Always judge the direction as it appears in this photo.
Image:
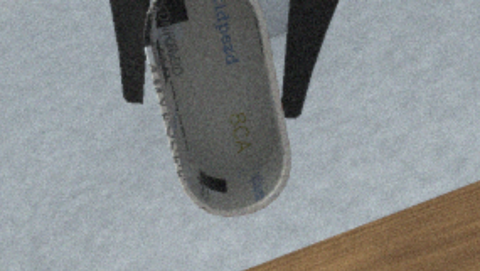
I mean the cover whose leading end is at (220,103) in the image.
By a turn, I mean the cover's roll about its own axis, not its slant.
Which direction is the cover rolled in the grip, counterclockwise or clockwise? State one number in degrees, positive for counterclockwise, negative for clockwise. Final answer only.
19
